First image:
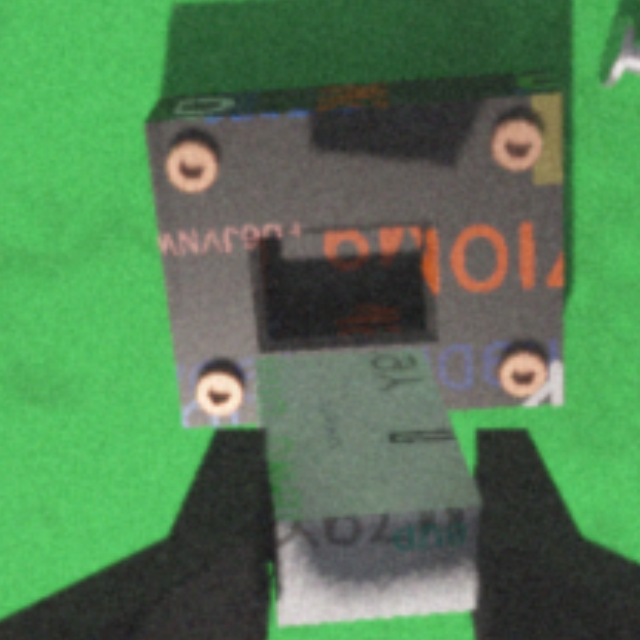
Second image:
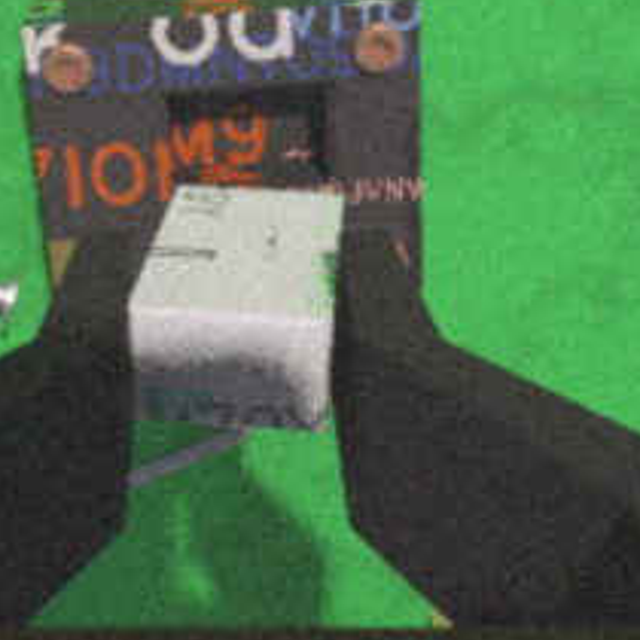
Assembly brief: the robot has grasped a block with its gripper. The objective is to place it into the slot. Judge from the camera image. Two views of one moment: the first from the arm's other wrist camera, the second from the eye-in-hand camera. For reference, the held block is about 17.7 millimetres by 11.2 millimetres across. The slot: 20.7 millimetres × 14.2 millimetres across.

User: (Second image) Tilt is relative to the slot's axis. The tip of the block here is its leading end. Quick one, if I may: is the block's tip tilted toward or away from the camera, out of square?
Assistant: Away
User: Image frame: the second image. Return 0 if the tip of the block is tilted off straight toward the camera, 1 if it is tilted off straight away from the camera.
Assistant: 1
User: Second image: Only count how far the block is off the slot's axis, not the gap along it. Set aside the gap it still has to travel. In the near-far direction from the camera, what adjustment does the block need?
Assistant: Move it farther from the camera.
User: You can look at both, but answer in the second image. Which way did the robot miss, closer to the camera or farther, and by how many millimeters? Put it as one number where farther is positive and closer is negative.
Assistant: -1.6 mm
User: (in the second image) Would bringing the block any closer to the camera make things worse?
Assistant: Yes
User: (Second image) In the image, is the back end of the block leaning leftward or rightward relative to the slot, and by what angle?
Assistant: Leftward, 7°
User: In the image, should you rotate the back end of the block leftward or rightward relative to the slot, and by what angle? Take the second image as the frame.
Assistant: Rightward, 7°
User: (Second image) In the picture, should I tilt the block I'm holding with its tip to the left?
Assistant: Yes
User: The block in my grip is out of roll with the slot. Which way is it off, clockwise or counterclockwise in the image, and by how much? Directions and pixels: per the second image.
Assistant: Clockwise, by 4°.
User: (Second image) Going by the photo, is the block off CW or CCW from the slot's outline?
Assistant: It's off 4° CW.
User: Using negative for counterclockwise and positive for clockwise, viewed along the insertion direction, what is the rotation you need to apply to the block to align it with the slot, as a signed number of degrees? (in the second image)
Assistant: -4°
